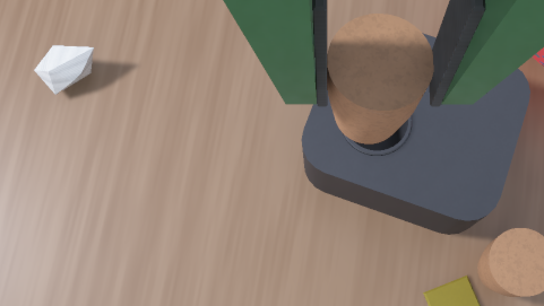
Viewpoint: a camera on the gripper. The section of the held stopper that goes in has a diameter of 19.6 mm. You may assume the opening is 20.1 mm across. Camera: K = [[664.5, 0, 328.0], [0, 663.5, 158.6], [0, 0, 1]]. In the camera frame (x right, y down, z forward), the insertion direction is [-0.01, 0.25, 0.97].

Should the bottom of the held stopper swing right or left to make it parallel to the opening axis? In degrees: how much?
Right, 1°
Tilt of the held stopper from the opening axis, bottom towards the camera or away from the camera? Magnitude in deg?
Towards, 3°
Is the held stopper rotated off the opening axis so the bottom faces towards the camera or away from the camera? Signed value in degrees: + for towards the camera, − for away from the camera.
3
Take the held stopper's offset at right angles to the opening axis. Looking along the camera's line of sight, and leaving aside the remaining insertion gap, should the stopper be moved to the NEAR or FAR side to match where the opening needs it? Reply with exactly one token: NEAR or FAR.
FAR
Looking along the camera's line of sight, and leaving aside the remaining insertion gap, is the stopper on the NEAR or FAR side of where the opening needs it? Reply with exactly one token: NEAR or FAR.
NEAR
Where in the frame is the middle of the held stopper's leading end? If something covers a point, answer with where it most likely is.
[367, 112]
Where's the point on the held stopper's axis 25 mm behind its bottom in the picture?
[379, 64]
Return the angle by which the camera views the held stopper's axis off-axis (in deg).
23°
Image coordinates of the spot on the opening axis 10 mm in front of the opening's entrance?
[379, 109]
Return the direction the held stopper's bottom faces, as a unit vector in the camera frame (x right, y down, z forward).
[-0.04, 0.31, 0.95]
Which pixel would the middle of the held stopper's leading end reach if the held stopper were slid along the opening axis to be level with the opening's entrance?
[356, 166]
